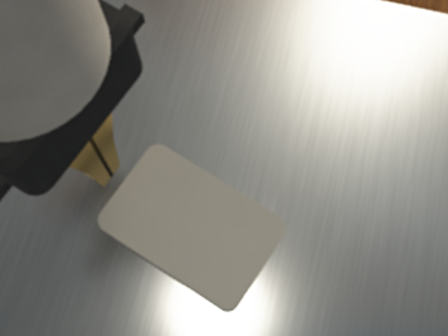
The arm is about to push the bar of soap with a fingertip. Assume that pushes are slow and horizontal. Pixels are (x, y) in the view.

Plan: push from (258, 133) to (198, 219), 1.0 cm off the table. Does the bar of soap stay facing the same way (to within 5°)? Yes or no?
Yes
